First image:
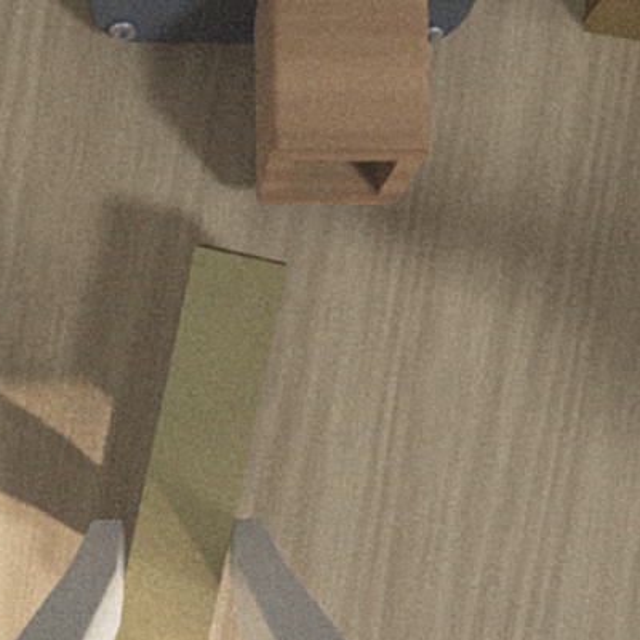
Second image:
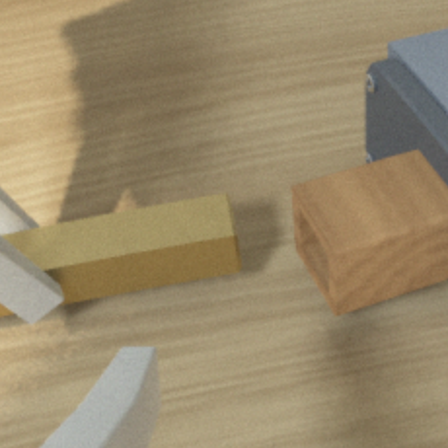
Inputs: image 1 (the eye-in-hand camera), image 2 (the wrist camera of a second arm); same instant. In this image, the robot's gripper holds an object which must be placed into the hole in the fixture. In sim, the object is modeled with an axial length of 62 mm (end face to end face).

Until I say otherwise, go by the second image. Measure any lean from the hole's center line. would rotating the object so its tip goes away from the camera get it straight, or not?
yes
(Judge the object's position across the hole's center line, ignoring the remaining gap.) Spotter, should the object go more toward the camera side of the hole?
Yes
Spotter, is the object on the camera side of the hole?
No
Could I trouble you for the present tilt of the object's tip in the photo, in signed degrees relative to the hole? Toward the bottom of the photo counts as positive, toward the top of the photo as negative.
+8.2°
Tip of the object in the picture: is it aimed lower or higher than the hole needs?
lower
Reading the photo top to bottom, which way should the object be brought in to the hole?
Toward the bottom
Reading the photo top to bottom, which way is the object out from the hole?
Toward the top
